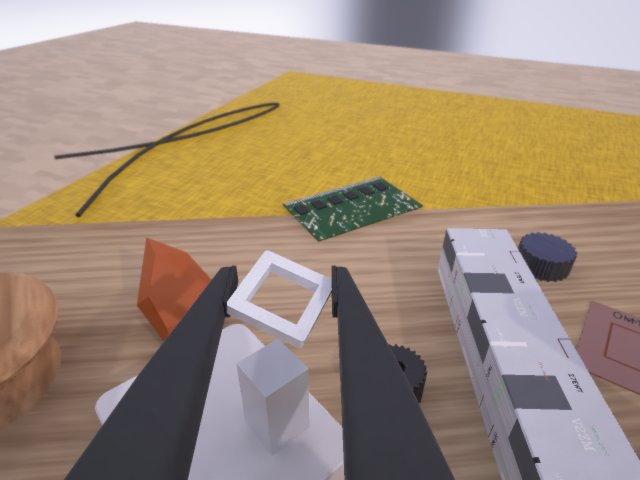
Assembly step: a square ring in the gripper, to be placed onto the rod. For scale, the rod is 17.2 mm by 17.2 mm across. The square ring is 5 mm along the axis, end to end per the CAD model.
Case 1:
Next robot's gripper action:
Tilt the square ring's back end 9 deg to the left and 12 deg further from the camera, pivoting on its bottom. Roll it 28 deg clockwise, as seen from its back end. Move the square ring 4.6 mm to the left and 9.5 mm nearer to the camera. Then push it straight on.

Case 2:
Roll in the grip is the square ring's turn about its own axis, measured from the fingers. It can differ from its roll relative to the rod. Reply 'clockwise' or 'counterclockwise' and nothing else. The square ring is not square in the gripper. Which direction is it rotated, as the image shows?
clockwise

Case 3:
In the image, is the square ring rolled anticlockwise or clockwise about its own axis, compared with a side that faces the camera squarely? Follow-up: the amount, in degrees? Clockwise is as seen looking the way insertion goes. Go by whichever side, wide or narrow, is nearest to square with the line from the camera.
17 deg clockwise

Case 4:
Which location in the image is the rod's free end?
(272, 366)

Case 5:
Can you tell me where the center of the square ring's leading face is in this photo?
(281, 300)

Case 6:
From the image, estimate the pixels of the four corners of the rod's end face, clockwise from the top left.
(236, 363), (278, 338), (308, 368), (265, 397)

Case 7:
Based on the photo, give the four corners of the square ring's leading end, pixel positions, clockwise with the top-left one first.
(265, 258), (333, 289), (301, 350), (224, 313)

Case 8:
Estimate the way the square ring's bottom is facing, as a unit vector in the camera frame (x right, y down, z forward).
[-0.18, 0.68, 0.71]

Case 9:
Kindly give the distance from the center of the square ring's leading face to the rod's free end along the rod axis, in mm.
20.1

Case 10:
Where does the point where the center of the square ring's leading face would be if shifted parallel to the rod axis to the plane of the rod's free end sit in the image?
(284, 342)

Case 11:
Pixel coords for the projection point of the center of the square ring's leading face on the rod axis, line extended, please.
(268, 323)
